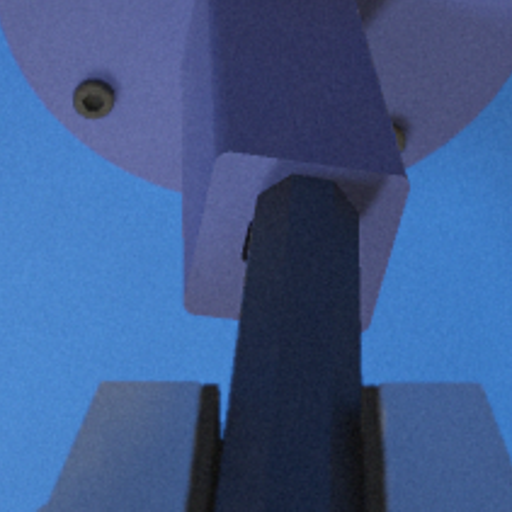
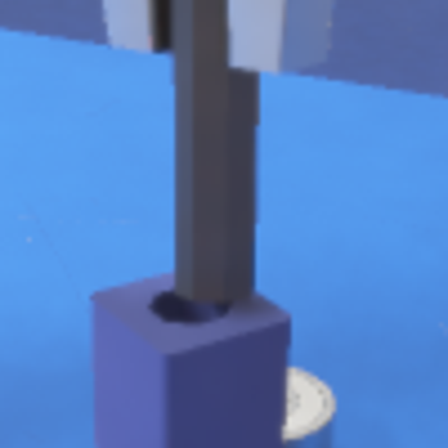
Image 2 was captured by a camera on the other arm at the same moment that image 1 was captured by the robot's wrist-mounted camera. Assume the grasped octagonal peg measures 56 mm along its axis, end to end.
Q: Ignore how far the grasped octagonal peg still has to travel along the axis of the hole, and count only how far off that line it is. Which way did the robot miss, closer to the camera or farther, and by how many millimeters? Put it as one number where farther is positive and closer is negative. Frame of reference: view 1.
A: -4.2 mm
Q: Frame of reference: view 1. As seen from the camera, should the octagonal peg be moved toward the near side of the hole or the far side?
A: far
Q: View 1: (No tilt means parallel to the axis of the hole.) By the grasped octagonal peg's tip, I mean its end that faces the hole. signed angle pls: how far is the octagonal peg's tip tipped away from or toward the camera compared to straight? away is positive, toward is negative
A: +7°
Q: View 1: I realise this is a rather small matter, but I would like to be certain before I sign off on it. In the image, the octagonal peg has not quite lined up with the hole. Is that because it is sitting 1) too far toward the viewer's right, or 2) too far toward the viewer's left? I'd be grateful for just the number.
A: 1
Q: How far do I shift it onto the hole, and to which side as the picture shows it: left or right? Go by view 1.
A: 1.4 mm to the left
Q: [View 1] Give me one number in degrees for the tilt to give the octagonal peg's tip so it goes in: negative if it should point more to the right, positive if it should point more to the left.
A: +6°
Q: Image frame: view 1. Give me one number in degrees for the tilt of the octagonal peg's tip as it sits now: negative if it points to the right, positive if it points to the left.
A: -6°
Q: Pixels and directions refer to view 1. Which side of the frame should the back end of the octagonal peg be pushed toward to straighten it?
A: Right
